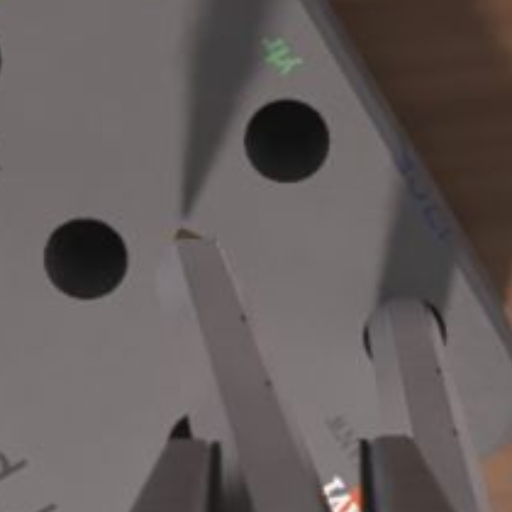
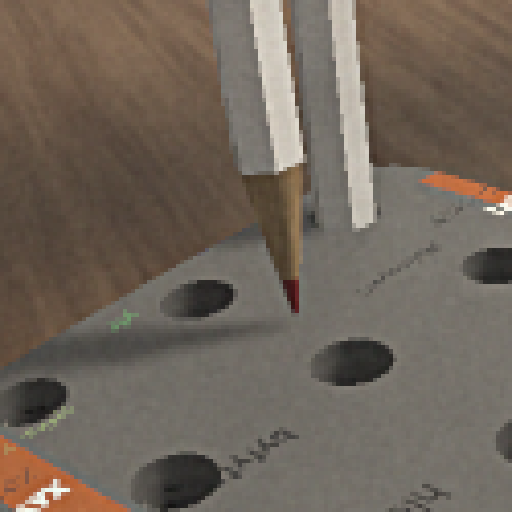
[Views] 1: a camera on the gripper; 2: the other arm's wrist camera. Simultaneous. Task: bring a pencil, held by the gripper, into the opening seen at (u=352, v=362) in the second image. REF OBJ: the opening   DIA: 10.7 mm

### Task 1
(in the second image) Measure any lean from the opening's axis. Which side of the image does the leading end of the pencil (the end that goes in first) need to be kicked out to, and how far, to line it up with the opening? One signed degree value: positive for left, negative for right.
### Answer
2°
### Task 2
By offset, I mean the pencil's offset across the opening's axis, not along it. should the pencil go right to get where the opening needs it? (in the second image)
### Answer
yes
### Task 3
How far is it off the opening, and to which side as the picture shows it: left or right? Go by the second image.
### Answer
6 mm to the left
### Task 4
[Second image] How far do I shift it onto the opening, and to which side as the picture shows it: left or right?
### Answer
6 mm to the right
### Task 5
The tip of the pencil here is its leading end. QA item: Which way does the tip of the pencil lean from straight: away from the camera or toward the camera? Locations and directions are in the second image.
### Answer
The tip leans 7° toward the camera.
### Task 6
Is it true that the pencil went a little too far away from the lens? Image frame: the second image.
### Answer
Yes
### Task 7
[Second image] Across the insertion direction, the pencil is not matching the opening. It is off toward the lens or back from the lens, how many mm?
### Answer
Back from the lens, 11 mm.
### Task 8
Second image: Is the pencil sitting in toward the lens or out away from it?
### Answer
out
